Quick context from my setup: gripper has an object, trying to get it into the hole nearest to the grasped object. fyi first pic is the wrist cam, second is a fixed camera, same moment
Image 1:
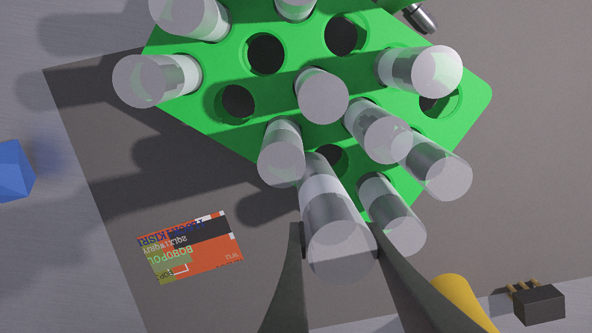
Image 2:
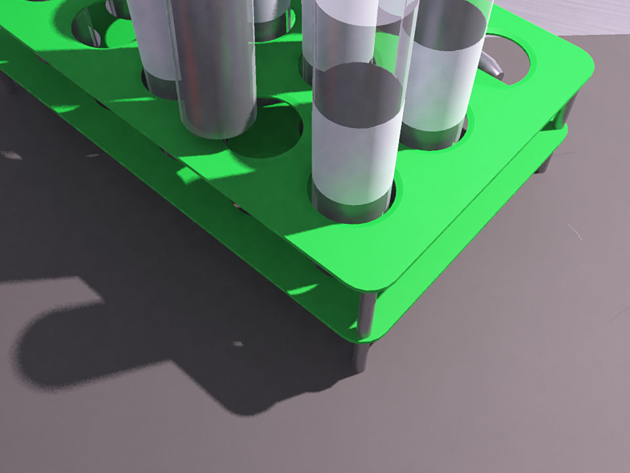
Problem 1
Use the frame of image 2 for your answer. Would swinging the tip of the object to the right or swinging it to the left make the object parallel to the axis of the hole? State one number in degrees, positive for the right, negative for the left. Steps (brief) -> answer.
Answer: Tip at (219, 115)
30 mm back along its center line: (212, 38)
If it were straight, that would be at (208, 43)
The difference has a component of 4.1 px to the right
At about 3.44 px/mm, that's 4.1 / 3.44 = 1.2 mm
Its back end leans asin(1.2 / 30) = 2° that way, so its tip points to the left
Final answer: 2
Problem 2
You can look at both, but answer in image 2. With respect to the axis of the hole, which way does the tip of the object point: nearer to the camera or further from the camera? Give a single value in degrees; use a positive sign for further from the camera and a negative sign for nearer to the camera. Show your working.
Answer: Tip at (219, 115)
30 mm back along its center line: (212, 38)
If it were straight, that would be at (208, 43)
The difference has a component of 4.6 px further from the camera
At about 2.3 px/mm, that's 4.6 / 2.3 = 2.0 mm
Its back end leans asin(2.0 / 30) = 4° that way, so its tip points nearer to the camera
Final answer: -4
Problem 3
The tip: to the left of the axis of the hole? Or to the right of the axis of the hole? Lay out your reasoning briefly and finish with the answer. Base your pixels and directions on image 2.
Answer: Tip at (219, 115), hole at (261, 124)
Gap along the axis ≈ 4.7 mm
Pushed straight in, it lands at (220, 124)
Its miss has a component of 40.5 px to the left
Scale that way ≈ 3.04 px/mm
Offset = 40.5 / 3.04 = 13.3 mm
Final answer: left
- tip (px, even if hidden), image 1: (311, 168)
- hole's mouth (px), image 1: (329, 163)
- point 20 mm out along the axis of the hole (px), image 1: (333, 171)
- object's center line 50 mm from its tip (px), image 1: (318, 188)
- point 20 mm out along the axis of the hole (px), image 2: (257, 79)
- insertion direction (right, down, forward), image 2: [-0.01, 0.56, 0.83]
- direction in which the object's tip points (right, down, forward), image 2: [-0.04, 0.62, 0.78]
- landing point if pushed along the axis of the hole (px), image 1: (311, 166)
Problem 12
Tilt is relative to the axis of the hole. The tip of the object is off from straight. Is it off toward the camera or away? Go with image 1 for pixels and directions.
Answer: away
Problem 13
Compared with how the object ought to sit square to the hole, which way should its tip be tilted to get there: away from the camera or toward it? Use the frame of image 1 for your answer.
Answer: Toward it
